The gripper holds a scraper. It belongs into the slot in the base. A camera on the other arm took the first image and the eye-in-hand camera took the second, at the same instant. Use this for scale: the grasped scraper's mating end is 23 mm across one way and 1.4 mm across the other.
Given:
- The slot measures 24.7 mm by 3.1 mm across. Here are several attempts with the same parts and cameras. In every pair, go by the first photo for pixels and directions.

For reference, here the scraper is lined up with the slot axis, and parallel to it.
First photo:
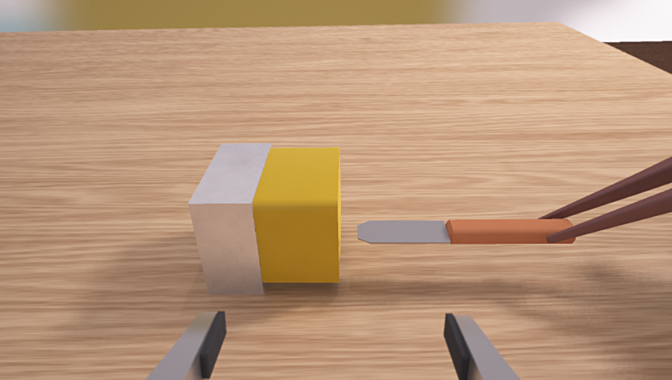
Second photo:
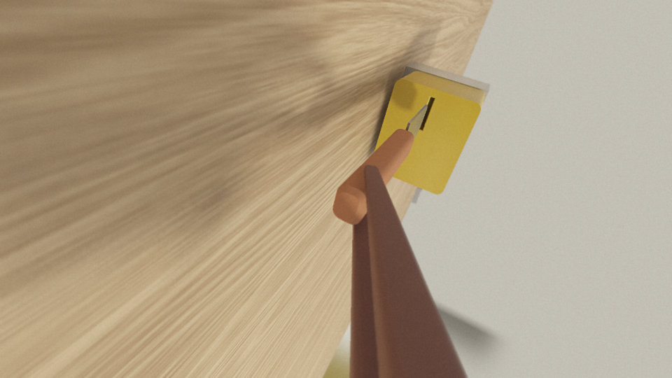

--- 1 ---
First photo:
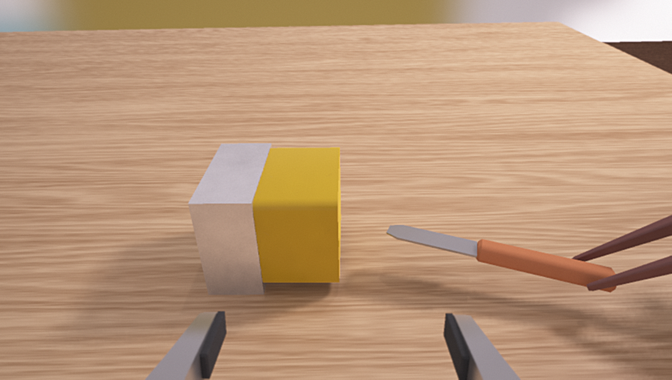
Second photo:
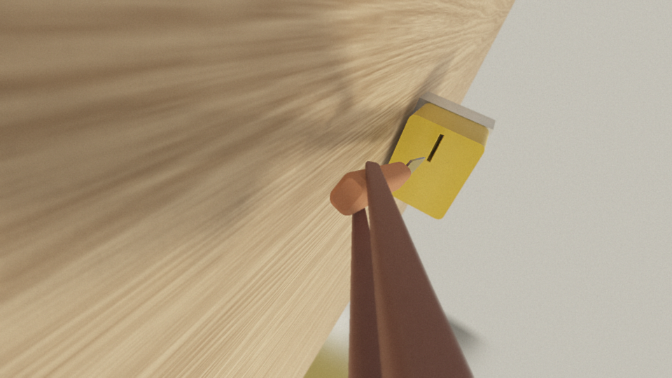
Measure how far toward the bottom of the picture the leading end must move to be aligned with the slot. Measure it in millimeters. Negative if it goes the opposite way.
+1.8
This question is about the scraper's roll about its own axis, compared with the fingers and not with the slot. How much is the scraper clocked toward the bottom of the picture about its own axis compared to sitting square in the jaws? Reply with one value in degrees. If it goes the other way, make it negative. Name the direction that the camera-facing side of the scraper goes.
-18.3
